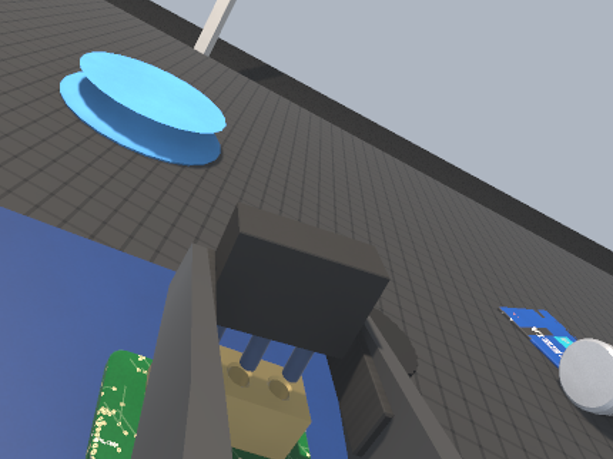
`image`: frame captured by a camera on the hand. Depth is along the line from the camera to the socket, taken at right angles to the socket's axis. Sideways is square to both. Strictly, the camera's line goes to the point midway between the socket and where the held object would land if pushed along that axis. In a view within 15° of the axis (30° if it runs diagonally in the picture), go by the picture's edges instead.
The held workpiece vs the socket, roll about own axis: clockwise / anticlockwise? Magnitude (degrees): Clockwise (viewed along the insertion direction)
clockwise, 1°

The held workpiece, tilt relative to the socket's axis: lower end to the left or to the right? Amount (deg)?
right, 4°

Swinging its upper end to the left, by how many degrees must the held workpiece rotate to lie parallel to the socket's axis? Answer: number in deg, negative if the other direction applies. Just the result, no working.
-4

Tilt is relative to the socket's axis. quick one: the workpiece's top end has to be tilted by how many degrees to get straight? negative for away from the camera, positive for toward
-3°

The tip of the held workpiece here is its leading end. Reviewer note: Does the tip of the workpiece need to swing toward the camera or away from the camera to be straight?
The tip needs to swing 3° toward the camera.

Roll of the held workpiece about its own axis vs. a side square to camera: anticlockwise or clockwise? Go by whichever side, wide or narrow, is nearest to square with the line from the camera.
anticlockwise

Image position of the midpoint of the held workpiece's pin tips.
(247, 364)

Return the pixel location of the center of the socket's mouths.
(240, 374)

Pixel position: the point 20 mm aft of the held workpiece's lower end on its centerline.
(278, 305)

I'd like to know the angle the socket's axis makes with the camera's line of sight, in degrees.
51°

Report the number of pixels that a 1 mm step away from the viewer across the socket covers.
2.5

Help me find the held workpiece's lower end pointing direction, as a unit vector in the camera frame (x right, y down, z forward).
[-0.37, 0.86, 0.34]

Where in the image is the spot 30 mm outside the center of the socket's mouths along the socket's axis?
(295, 288)

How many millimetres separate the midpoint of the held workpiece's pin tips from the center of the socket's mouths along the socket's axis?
3.9 mm

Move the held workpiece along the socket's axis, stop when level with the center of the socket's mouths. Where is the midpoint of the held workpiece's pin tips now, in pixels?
(241, 374)
